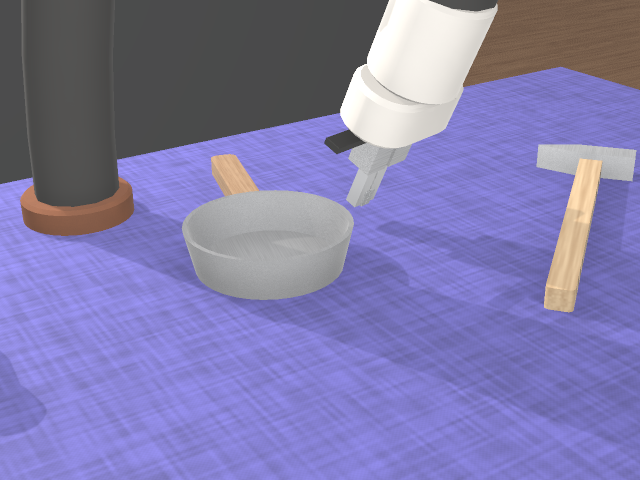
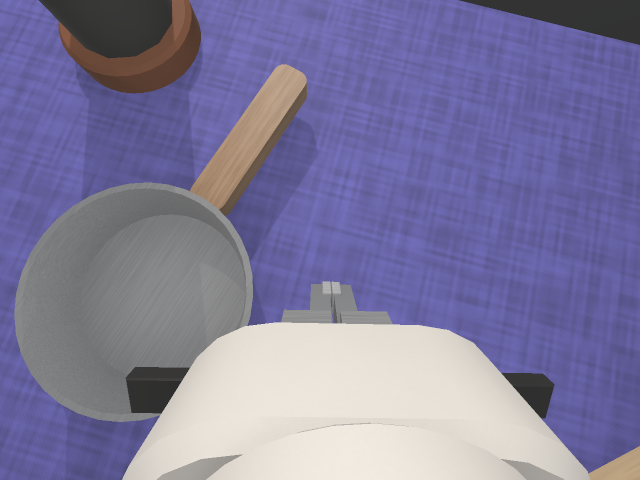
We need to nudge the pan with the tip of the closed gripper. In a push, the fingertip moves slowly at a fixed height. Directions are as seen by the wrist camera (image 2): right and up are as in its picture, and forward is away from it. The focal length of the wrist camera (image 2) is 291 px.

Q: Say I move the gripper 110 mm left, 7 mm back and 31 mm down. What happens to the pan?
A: It slides, and turns clockwise by about 45° (seen from above).
